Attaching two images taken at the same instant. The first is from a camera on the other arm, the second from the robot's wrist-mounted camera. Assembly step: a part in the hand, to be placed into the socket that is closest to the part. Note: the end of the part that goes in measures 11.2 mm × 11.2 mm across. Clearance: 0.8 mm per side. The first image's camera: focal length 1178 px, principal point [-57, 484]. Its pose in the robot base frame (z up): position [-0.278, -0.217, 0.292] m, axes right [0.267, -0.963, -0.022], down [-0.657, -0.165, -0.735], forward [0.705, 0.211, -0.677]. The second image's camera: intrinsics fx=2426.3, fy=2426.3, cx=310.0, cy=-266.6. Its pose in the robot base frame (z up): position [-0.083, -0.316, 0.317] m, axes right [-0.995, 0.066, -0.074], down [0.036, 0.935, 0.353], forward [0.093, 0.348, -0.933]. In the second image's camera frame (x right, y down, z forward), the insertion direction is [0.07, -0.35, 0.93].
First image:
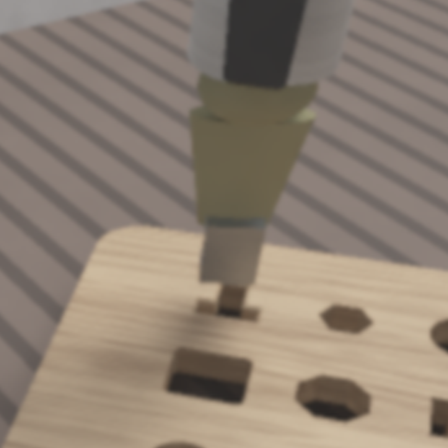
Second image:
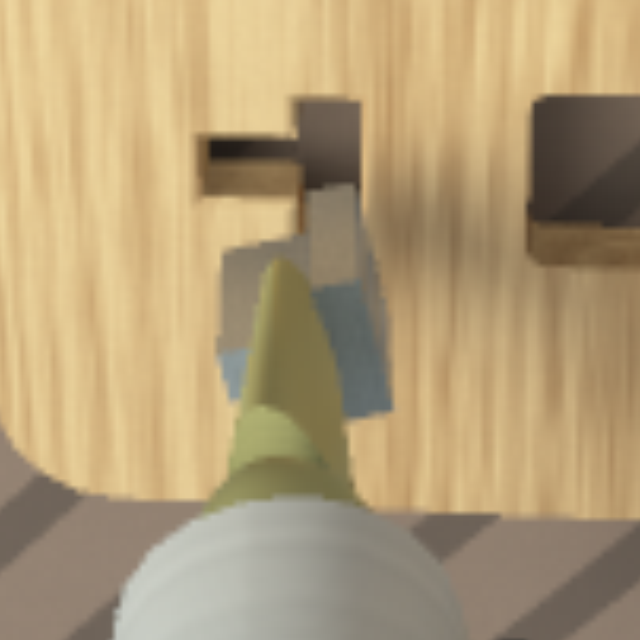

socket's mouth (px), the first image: [230, 299]
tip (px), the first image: [224, 268]
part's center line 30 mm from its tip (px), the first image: [248, 137]
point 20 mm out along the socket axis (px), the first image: [244, 215]
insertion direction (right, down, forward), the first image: [0.02, 0.74, 0.68]
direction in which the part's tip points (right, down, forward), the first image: [0.03, 0.67, 0.74]
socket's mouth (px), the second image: [280, 172]
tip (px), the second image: [299, 256]
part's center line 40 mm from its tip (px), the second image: [302, 613]
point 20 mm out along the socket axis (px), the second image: [256, 318]
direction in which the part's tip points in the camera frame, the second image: [-0.01, -0.33, 0.94]
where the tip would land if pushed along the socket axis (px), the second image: [307, 196]
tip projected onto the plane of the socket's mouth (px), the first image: [218, 303]

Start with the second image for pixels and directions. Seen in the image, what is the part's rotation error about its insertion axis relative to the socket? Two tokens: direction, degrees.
anticlockwise 13

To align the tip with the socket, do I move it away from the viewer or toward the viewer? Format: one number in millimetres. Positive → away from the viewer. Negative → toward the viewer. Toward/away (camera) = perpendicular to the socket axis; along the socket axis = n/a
-1.7

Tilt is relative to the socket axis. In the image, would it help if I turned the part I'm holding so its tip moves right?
Yes
